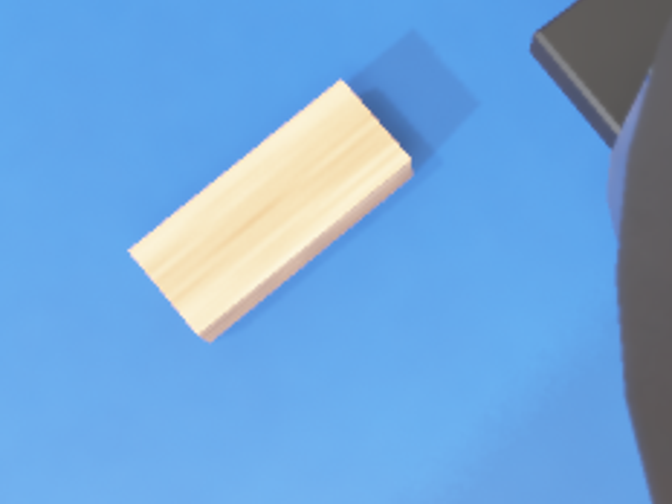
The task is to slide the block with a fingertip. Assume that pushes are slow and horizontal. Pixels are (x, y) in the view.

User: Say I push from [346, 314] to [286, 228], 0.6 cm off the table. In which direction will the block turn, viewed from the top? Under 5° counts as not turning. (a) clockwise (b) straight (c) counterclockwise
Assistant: b
